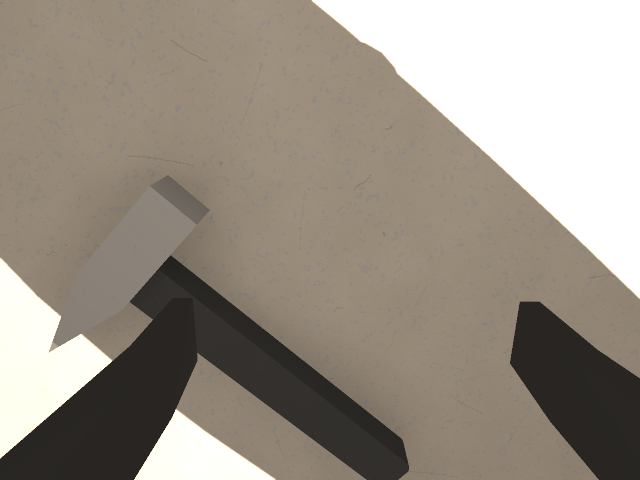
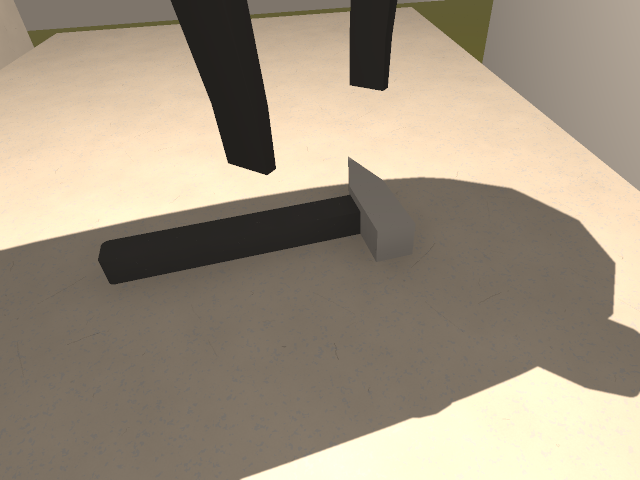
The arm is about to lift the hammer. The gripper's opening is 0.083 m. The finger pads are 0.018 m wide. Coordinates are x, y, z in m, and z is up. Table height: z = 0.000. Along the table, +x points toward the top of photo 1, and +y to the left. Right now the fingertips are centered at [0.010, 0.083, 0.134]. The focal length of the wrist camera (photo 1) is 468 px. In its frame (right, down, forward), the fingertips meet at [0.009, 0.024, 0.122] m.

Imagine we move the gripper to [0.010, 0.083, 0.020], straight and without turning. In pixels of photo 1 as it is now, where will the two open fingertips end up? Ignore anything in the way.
[253, 214] and [422, 216]

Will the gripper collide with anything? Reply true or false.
false
